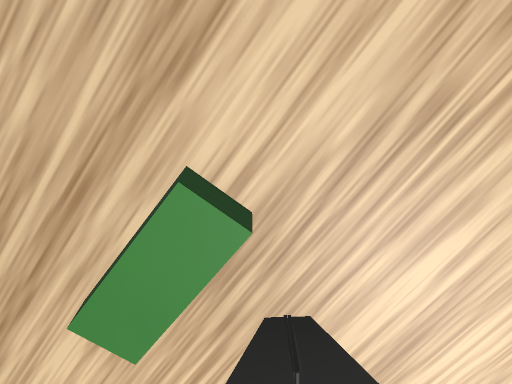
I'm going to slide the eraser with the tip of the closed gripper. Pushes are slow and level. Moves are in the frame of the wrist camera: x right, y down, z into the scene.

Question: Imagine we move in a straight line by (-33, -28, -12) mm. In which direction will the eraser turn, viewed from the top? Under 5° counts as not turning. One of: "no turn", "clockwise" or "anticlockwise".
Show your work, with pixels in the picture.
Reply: The push goes from (286, 335) to (178, 258).
In the picture, it goes mostly left.
The center of mass is at (159, 270).
The push's line passes above the center of mass.
Pushing left, above the center of mass, turns it counterclockwise.
Answer: anticlockwise
